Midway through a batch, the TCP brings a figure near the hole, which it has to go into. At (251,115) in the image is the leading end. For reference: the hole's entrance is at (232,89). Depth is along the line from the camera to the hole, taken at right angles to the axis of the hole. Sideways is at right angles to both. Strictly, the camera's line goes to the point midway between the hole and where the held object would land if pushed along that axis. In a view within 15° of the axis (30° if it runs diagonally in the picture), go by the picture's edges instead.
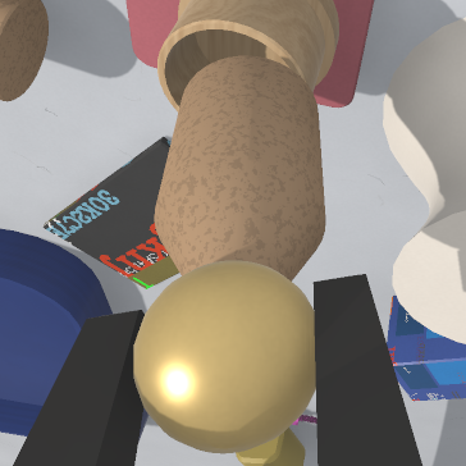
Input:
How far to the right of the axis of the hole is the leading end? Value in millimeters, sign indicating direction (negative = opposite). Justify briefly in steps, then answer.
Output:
Leading end at (251,115), hole at (232,89)
Gap along the axis ≈ 3.0 mm
Pushed straight in, it lands at (255,104)
Its miss has a component of 26.2 px to the right
Scale that way ≈ 5.56 px/mm
Offset = 26.2 / 5.56 = 4.7 mm
Answer: 4.7
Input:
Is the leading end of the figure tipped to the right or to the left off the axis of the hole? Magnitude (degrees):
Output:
9° left
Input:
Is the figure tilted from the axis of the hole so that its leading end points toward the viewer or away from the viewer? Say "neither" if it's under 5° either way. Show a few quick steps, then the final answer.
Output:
If it were straight, the figure would be seen about 44° from end-on
It's seen about 34° from end-on
Its rear end leans 44 - 34 = 10° toward the viewer, so its leading end points away from the viewer
Answer: Away
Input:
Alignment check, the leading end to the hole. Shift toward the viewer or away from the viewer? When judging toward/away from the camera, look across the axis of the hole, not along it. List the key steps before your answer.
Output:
Leading end at (251,115), hole at (232,89)
Gap along the axis ≈ 3.0 mm
Pushed straight in, it lands at (255,104)
Its miss has a component of 4.9 px away from the viewer
Scale that way ≈ 3.99 px/mm
Offset = 4.9 / 3.99 = 1.2 mm
Answer: Toward
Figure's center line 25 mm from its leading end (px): (243,207)
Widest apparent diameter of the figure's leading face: 132 px
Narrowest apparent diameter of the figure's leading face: 107 px
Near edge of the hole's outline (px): (253,38)
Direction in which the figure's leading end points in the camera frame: [-0.10, -0.67, 0.74]
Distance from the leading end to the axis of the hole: 4.9 mm
